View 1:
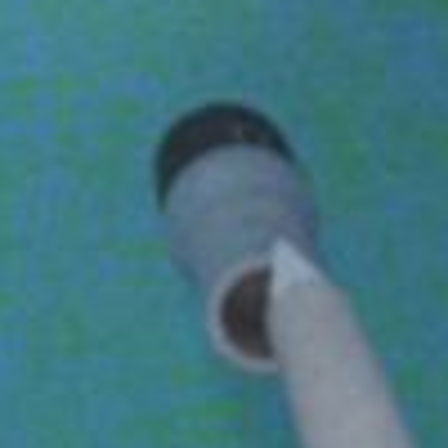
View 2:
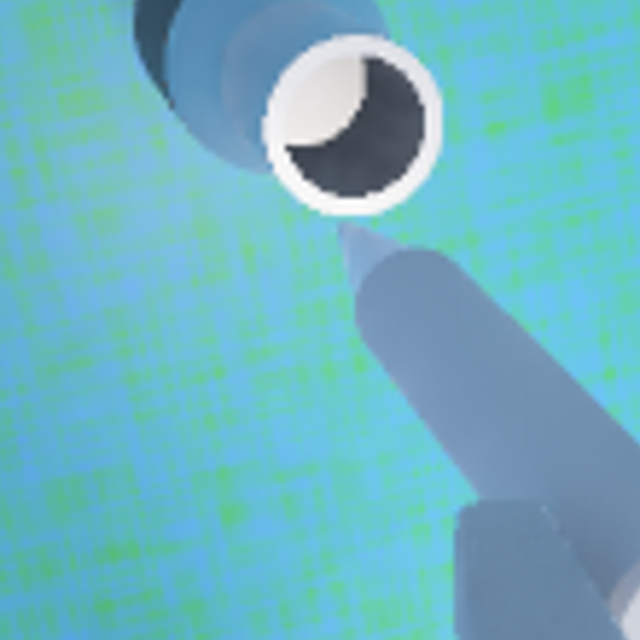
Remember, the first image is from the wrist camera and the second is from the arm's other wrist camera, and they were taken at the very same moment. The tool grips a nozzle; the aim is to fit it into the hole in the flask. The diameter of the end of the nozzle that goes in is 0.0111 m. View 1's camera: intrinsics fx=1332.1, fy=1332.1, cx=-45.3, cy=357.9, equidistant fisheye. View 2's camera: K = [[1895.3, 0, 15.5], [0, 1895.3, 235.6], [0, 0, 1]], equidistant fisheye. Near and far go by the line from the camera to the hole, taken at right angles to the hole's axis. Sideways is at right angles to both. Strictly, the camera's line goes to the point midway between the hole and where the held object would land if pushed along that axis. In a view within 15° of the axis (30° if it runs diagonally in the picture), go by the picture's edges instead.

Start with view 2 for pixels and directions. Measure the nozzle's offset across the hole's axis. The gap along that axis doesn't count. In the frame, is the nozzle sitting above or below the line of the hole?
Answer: Below
